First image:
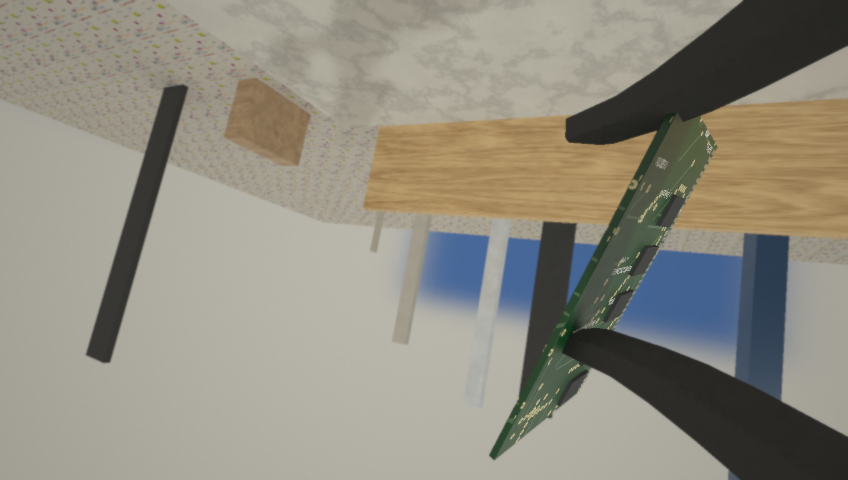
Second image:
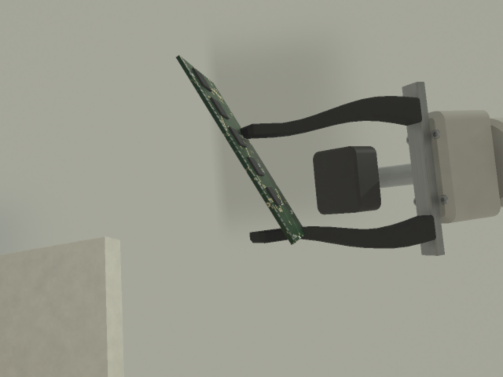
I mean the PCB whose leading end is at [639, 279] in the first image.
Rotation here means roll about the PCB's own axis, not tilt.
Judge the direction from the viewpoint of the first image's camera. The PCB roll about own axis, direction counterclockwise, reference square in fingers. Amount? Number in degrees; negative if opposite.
-26
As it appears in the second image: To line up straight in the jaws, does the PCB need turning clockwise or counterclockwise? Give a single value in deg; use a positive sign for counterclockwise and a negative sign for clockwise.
-26
